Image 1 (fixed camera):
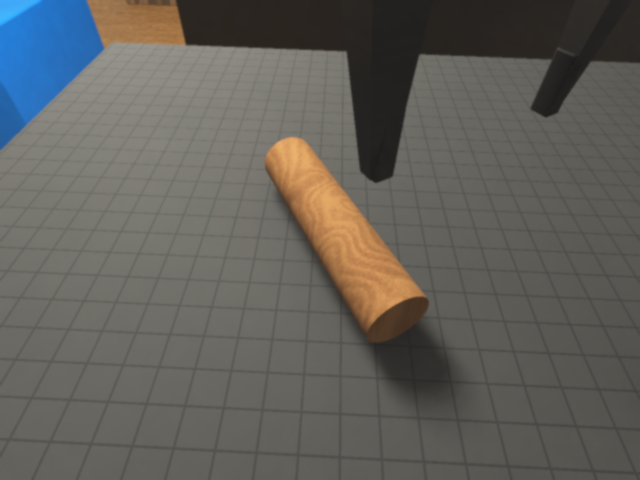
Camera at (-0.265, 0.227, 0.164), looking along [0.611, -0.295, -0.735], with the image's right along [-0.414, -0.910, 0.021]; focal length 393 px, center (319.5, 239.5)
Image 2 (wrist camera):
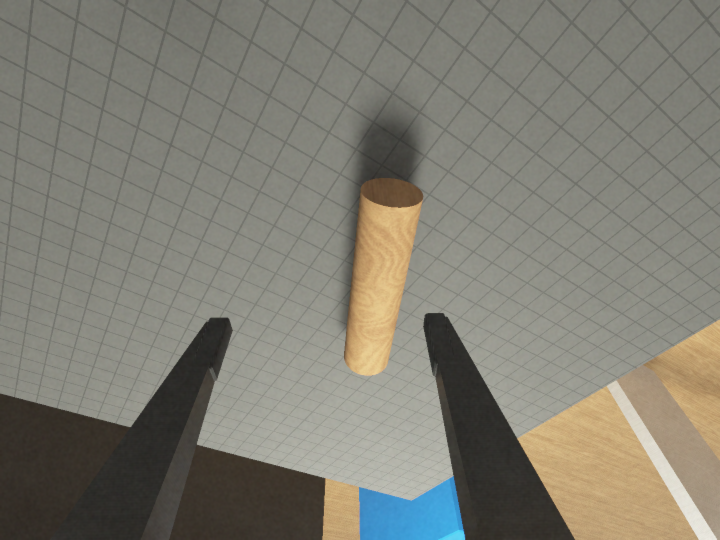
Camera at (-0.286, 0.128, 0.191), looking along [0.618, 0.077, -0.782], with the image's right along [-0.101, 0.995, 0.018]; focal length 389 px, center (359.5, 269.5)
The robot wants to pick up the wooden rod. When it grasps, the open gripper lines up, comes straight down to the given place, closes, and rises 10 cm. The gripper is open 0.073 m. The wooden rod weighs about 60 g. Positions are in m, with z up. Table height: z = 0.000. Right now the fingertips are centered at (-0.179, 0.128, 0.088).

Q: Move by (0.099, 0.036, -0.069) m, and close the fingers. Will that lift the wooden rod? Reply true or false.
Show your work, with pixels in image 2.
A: Open fingertips: (324, 353) and (431, 351)
Their height above the table: 0.018 m
Way in: clear.
The fingers overlap it by 0.013 m from their tips.
Width at the pads: 0.030 m
Once gripped, the pads press on it about 15° from head-on.
Weight: about 60 g
Center of mass: (376, 288), 0.056 m horizontally from the middle of where it's gripped
The pads can hold that.
Answer: true

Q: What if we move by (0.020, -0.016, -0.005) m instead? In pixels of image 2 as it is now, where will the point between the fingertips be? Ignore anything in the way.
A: (286, 344)

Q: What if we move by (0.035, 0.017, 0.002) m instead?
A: (362, 384)

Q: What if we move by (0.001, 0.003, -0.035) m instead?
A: (338, 267)
